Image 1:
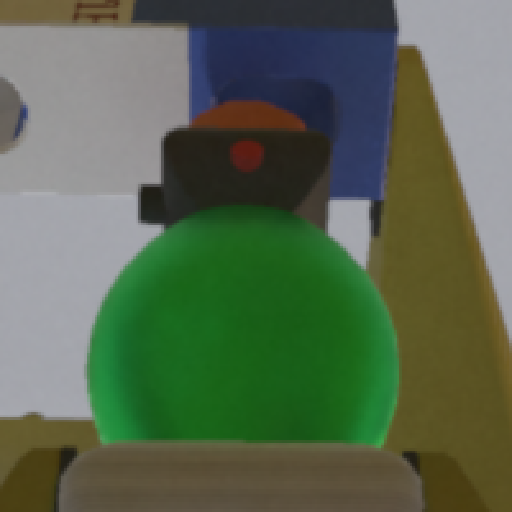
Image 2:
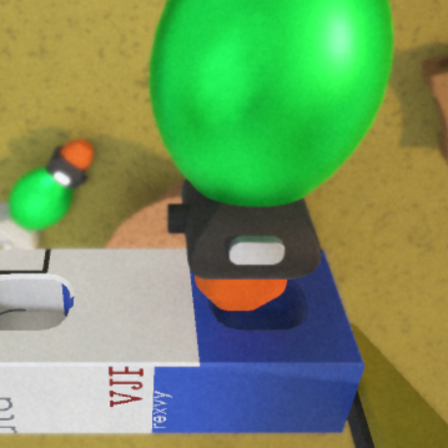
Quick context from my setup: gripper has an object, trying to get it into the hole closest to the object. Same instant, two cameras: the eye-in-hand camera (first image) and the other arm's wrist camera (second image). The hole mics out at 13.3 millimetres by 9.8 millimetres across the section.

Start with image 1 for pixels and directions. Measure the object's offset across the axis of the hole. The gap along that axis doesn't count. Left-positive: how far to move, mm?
-3.1 mm
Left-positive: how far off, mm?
3.1 mm
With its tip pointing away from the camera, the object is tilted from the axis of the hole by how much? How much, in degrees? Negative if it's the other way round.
0
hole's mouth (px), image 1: (276, 118)
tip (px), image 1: (247, 120)
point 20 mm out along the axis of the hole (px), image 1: (277, 232)
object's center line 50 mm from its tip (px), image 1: (241, 476)
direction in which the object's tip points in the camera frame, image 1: [-0.01, -0.59, 0.80]
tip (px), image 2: (236, 297)
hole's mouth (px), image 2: (257, 300)
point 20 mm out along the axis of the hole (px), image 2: (275, 194)
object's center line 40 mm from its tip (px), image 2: (271, 48)
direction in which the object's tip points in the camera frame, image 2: [0.00, 0.81, 0.58]
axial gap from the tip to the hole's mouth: 0.6 mm
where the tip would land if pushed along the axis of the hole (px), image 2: (235, 300)
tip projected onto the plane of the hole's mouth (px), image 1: (247, 117)
